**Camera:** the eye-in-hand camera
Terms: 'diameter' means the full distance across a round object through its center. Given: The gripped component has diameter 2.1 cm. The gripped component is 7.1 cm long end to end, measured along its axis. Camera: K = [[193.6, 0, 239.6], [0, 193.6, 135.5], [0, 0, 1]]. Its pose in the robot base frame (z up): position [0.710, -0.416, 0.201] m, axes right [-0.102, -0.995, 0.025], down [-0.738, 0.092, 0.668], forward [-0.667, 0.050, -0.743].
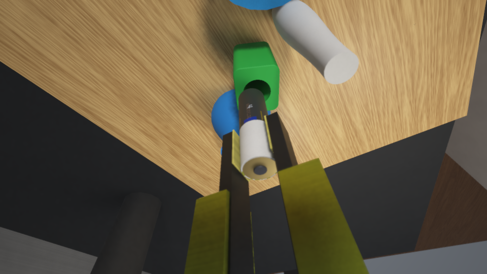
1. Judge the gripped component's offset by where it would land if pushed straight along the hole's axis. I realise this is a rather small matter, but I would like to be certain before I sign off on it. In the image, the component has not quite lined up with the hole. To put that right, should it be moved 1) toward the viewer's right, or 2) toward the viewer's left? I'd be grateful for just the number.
1
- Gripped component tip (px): [251, 99]

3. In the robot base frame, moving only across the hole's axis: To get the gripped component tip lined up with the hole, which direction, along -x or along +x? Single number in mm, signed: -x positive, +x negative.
-1.6
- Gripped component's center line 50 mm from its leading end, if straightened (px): [256, 143]
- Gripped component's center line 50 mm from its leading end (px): [256, 143]
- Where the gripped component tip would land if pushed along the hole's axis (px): [250, 94]
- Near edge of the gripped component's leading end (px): [249, 88]

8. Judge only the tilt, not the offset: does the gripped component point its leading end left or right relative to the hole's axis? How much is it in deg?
0.0°
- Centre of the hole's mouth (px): [256, 92]
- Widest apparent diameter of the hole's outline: 28 px
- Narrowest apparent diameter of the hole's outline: 24 px
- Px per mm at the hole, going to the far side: 1.1

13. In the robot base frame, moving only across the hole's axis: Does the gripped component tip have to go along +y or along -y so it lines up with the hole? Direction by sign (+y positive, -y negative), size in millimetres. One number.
-5.3
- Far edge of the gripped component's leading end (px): [253, 110]

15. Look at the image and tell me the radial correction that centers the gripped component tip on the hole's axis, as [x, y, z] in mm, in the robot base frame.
[1.6, -5.3, 0.0]

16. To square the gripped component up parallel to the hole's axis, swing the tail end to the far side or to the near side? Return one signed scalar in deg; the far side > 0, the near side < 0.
0.0

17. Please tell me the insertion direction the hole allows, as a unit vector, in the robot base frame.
[0.00, 0.00, -1.00]
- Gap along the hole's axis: 7.8 mm

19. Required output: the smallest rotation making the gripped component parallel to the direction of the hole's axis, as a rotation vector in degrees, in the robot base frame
[0, 0, 0]

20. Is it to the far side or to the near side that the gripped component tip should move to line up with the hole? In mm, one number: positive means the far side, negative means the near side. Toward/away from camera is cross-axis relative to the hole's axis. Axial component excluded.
-1.1

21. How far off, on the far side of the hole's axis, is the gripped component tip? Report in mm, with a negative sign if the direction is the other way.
1.1
